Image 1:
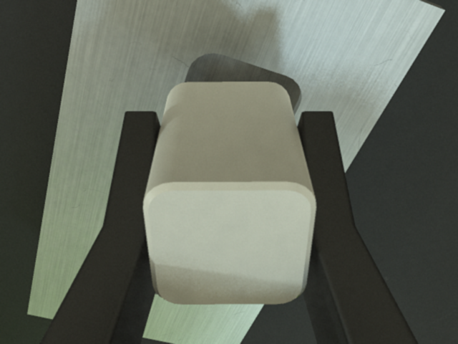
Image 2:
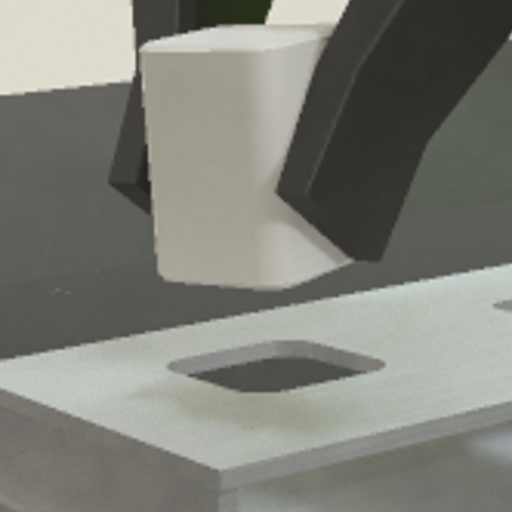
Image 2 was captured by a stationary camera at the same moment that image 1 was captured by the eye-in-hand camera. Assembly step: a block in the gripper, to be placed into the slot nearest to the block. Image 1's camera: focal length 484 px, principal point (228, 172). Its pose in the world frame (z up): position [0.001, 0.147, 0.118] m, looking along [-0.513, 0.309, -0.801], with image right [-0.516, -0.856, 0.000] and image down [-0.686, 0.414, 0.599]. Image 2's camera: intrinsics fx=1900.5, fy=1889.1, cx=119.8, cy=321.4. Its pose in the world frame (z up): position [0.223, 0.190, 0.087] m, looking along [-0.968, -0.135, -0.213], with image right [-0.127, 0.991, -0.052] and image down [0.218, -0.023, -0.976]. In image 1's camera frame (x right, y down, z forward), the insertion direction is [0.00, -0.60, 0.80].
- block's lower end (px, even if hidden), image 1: (228, 134)
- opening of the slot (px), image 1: (234, 115)
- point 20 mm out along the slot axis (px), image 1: (234, 167)
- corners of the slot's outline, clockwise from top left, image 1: (196, 46), (310, 83), (265, 173), (164, 145)
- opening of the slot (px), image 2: (274, 365)
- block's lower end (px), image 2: (260, 268)
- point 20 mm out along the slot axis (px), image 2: (270, 231)
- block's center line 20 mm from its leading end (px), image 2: (250, 130)
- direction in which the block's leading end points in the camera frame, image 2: [0.09, 0.97, 0.25]
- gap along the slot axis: 0.0155 m
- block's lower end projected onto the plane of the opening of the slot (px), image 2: (264, 373)
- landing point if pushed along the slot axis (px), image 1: (228, 97)
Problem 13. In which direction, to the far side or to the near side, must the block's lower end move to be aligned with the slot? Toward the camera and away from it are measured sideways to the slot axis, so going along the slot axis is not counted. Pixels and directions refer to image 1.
far side
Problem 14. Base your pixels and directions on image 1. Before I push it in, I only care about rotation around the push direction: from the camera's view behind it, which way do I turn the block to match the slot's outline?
Clockwise
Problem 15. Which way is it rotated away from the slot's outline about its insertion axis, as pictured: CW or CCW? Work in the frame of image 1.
CCW
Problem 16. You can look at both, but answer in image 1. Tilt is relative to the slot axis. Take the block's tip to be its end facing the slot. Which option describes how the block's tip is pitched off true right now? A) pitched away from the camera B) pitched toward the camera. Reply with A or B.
A
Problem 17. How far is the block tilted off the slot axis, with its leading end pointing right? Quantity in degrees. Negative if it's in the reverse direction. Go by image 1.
0
